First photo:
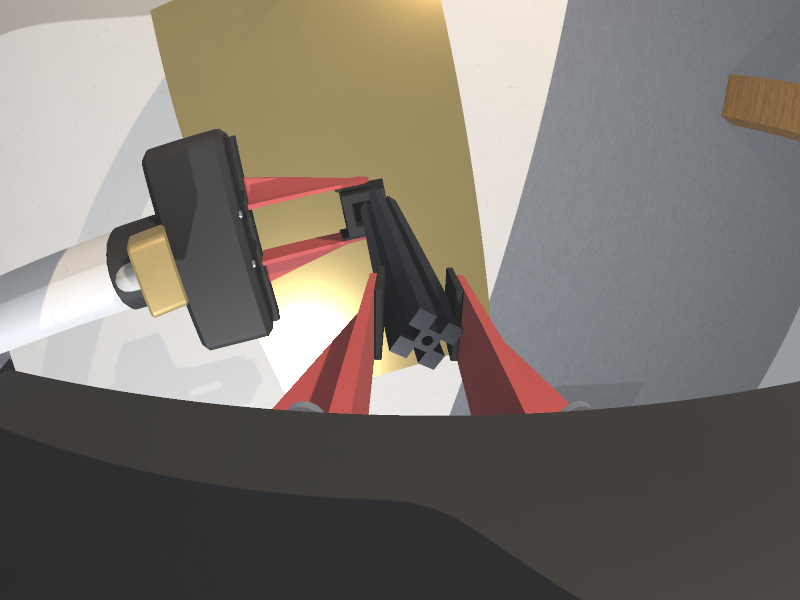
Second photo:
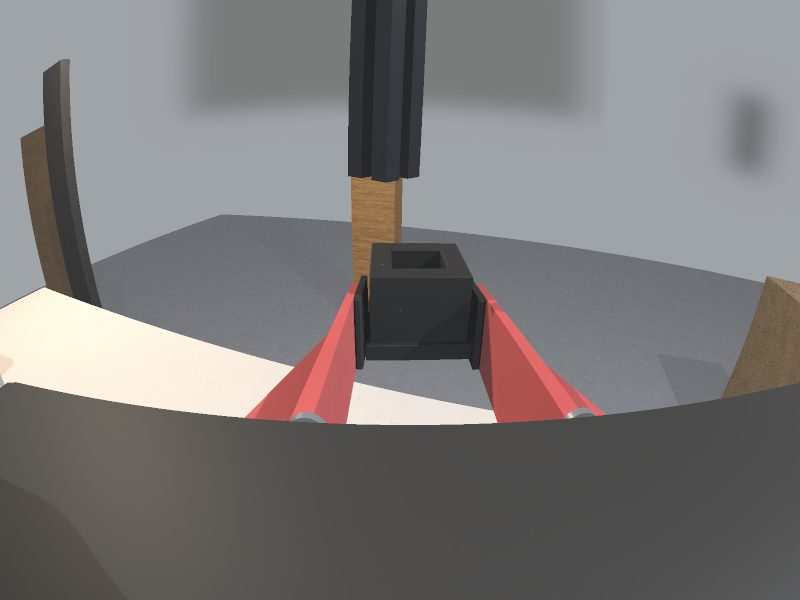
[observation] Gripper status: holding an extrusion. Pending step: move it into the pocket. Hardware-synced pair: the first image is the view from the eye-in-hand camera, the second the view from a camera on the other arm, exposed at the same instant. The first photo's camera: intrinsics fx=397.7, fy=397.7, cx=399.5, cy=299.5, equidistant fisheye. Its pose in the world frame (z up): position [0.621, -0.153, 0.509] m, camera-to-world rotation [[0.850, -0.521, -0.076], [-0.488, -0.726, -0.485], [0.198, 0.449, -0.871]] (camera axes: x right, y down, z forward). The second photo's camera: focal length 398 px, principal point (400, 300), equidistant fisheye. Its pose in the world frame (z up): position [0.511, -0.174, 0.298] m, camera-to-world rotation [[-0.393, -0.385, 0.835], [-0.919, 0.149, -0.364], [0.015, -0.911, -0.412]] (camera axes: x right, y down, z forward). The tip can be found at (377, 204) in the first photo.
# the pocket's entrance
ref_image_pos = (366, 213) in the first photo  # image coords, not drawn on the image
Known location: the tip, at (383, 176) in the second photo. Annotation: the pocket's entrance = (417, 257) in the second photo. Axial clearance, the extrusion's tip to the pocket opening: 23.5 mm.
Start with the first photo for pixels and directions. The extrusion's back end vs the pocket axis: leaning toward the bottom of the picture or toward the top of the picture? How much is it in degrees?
1° down

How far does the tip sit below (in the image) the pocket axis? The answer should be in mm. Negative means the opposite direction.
-11.2

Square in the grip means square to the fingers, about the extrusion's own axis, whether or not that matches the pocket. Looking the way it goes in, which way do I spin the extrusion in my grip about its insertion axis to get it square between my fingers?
Counterclockwise

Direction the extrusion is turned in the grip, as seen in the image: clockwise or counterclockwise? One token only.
clockwise

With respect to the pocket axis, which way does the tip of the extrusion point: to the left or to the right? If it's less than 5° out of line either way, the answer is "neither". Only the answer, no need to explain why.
neither

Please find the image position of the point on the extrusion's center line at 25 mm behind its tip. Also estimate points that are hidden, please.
(382, 216)

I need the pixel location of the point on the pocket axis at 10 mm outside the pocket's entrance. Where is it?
(367, 217)

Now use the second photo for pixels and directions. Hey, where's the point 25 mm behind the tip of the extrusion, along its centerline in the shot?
(386, 92)

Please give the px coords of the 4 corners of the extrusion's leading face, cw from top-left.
(347, 176), (381, 170), (419, 176), (386, 182)

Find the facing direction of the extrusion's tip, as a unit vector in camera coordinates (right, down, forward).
[-0.04, 0.89, 0.46]

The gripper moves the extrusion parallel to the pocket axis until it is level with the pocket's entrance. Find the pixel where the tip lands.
(383, 250)

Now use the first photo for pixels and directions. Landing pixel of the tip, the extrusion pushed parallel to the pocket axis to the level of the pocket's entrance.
(374, 195)

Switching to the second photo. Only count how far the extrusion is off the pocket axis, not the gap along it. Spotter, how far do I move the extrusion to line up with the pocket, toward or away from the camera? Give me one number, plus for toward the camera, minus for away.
+6.2 mm

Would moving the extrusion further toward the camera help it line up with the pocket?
Yes
